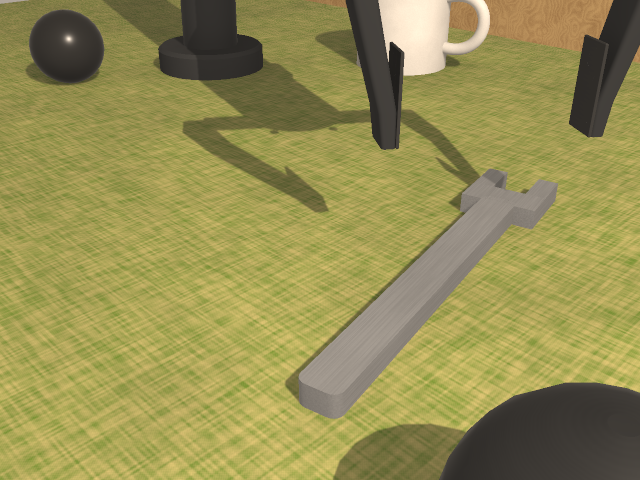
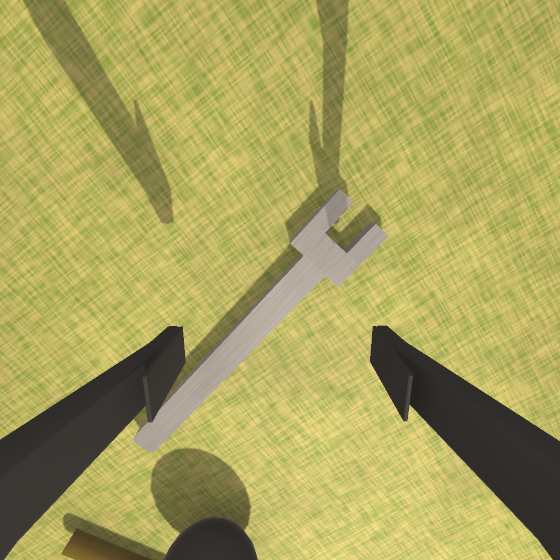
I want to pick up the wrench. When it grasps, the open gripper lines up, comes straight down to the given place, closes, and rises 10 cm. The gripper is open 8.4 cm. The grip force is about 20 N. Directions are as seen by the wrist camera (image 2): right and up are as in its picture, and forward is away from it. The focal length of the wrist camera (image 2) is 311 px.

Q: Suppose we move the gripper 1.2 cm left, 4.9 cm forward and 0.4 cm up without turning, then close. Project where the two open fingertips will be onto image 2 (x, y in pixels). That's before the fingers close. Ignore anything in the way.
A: (190, 321) and (328, 321)

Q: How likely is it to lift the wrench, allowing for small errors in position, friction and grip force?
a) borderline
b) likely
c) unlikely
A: b

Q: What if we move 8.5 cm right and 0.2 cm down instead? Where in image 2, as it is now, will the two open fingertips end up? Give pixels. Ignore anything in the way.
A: (374, 348) and (559, 347)

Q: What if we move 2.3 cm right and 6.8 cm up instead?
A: (235, 192) and (421, 192)

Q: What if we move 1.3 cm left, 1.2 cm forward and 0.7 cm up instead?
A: (165, 325) and (337, 325)
